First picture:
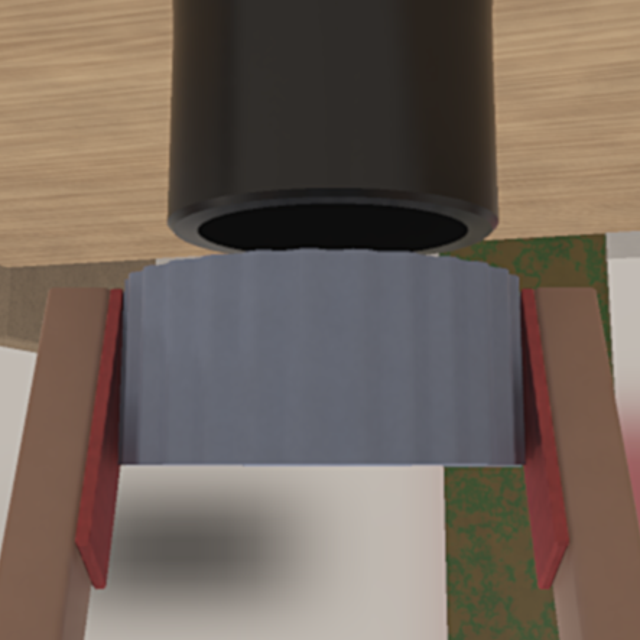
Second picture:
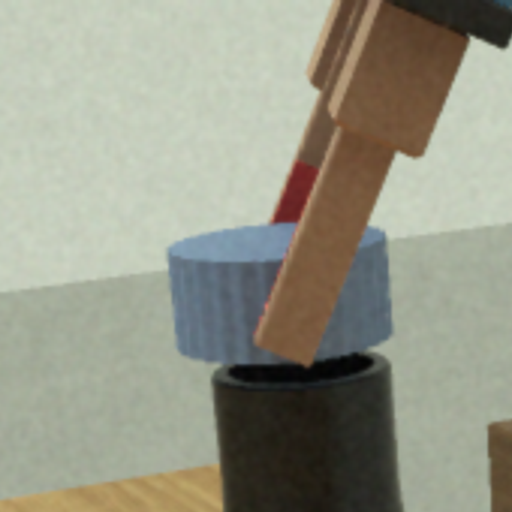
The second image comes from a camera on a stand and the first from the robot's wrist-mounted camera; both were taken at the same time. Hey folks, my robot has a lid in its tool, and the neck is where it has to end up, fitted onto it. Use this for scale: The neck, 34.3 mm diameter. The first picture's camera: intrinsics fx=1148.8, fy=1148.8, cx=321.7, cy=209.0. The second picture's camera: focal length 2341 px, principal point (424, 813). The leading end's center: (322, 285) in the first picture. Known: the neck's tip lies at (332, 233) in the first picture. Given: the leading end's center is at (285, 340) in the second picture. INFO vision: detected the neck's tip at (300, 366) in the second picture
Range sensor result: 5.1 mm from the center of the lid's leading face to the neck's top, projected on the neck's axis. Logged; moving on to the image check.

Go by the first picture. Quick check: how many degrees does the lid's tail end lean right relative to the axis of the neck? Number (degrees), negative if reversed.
0.0

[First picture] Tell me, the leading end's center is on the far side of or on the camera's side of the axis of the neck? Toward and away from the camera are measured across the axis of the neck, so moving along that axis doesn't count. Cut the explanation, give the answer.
Far side

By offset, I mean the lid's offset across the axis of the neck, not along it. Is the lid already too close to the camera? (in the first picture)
No

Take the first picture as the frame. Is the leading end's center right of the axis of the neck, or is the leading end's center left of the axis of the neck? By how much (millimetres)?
1.1 mm left

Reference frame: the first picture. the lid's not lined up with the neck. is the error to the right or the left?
to the left
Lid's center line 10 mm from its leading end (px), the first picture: (322, 381)
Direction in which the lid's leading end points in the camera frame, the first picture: [0.00, -0.98, 0.22]
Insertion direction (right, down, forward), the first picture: [0.00, -0.98, 0.22]
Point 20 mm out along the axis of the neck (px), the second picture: (291, 260)
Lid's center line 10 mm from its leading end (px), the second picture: (280, 286)
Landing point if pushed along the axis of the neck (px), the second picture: (287, 366)
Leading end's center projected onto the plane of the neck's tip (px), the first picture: (322, 238)

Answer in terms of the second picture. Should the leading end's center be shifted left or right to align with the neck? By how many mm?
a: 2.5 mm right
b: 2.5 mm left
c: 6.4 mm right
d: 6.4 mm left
a

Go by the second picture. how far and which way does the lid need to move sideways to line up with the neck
2.5 mm right

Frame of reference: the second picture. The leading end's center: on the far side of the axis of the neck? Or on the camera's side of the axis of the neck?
Far side

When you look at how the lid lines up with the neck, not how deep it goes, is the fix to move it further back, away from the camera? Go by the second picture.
No
